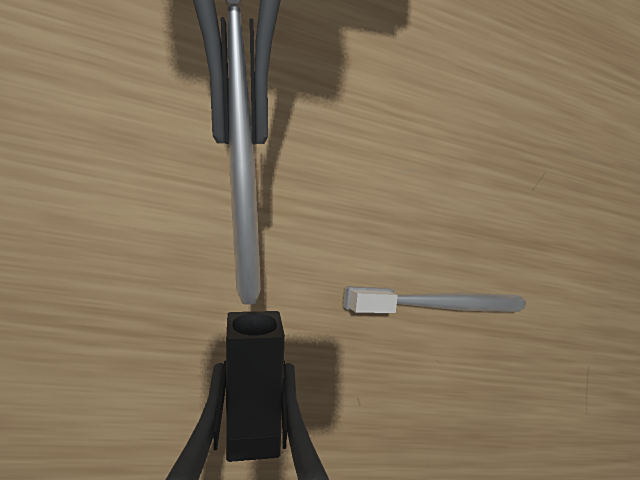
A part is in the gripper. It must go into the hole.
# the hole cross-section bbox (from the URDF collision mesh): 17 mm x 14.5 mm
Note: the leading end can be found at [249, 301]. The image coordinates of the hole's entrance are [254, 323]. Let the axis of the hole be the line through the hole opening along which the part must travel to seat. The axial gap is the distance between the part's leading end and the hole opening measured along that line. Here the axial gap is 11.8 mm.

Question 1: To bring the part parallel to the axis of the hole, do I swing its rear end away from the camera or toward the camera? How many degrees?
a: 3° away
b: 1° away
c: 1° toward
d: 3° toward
d

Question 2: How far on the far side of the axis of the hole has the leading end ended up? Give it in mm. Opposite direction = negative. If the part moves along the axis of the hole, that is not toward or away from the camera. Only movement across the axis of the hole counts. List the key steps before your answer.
Leading end at [249, 301], hole at [254, 323]
Gap along the axis ≈ 11.8 mm
Pushed straight in, it lands at [248, 336]
Its miss has a component of 12.7 px toward the camera
Scale that way ≈ 1.37 px/mm
Offset = 12.7 / 1.37 = 9.3 mm
Answer: -9.3

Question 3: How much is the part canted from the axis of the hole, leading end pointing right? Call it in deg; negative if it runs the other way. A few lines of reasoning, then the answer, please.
Leading end at [249, 301]
50 mm back along its center line: [240, 133]
If it were straight, that would be at [251, 133]
The difference has a component of 11.3 px left
At about 3.61 px/mm, that's 11.3 / 3.61 = 3.1 mm
Its rear end leans asin(3.1 / 50) = 4° that way, so its leading end points right
Answer: 4
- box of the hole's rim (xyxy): [232, 313, 276, 335]
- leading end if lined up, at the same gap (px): [255, 290]
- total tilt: 5°
